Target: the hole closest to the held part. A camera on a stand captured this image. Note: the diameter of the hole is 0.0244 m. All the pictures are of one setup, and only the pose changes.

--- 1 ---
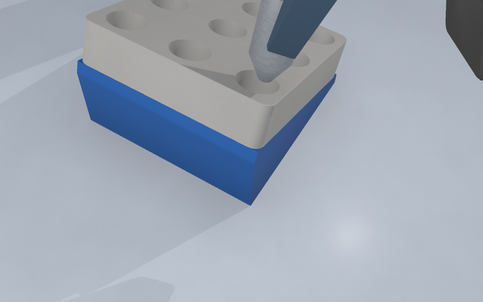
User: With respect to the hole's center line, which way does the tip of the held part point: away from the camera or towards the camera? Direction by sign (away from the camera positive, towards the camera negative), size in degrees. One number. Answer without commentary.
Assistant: +6
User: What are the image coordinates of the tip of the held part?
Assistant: (264,78)

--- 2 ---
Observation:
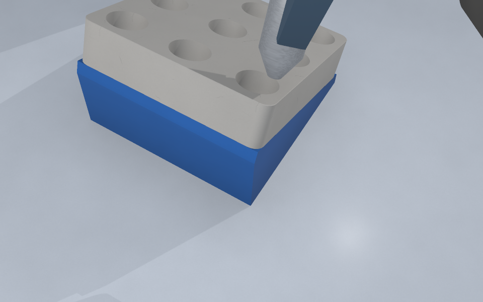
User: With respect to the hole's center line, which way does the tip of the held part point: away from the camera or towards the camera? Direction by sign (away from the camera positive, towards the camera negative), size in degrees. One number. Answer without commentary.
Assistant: -2
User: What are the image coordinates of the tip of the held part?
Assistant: (274,75)

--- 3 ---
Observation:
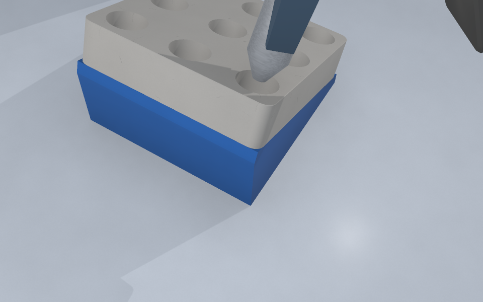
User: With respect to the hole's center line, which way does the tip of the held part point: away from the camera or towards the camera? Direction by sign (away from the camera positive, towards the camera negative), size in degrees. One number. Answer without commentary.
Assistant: -3
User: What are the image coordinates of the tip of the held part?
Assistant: (259,78)
